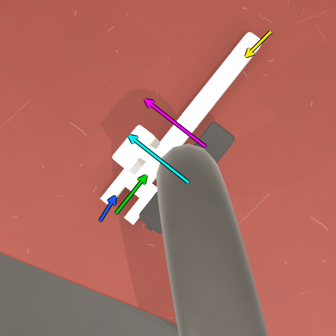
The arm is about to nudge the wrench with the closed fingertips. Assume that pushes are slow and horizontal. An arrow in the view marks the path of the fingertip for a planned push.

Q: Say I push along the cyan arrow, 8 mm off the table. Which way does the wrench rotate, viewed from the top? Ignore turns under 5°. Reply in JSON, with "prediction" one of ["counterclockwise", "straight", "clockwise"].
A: {"prediction": "clockwise"}
